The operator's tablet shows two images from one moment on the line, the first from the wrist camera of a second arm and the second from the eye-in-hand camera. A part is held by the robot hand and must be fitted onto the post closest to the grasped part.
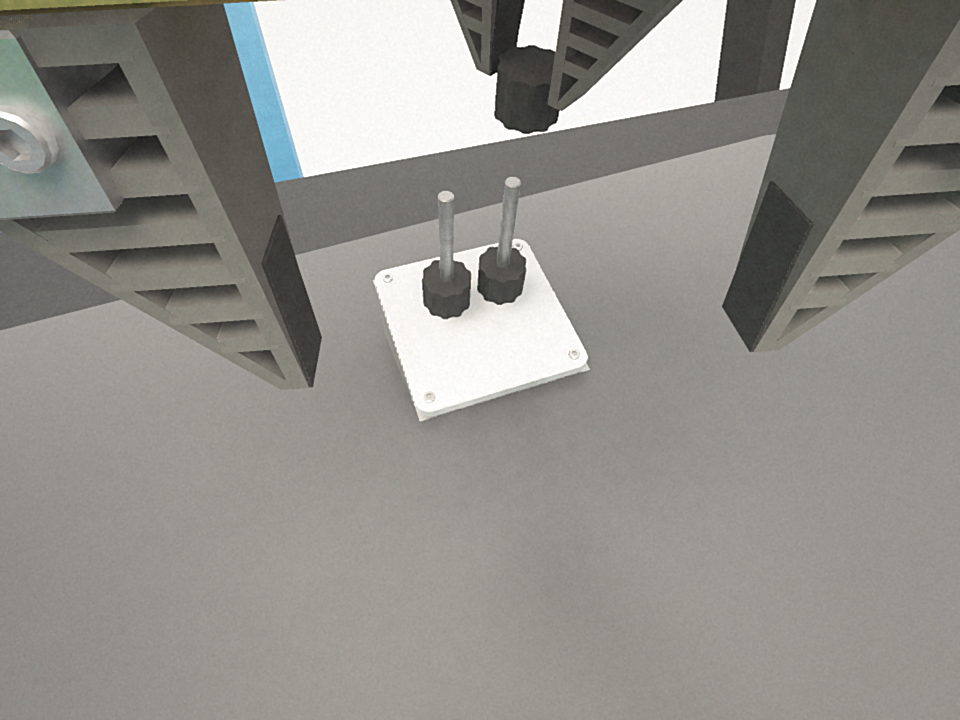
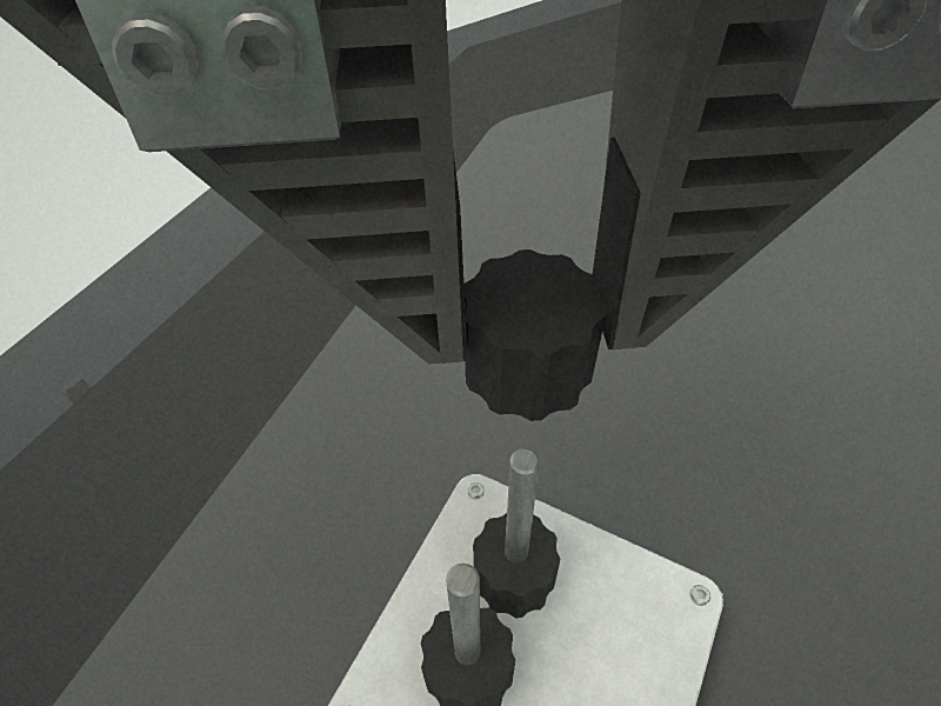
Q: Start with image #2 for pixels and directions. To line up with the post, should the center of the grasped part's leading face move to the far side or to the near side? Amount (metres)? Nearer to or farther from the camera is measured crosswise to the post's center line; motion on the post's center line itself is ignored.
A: 0.0029 m to the near side
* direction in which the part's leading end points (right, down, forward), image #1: [-0.05, 0.51, 0.86]
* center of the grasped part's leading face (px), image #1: (525, 113)
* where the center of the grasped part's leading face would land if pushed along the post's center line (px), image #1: (517, 176)
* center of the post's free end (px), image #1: (513, 181)
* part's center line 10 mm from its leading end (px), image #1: (530, 81)
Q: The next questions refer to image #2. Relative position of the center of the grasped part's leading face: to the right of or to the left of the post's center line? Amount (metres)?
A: 0.0010 m left
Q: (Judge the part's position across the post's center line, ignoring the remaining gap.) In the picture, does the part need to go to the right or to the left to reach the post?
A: It needs to go to the right.
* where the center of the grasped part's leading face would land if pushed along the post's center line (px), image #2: (521, 445)
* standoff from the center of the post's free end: 0.0233 m
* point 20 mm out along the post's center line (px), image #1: (519, 128)
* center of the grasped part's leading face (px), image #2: (527, 366)
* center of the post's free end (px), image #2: (525, 460)
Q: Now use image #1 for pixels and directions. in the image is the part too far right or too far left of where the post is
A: too far right
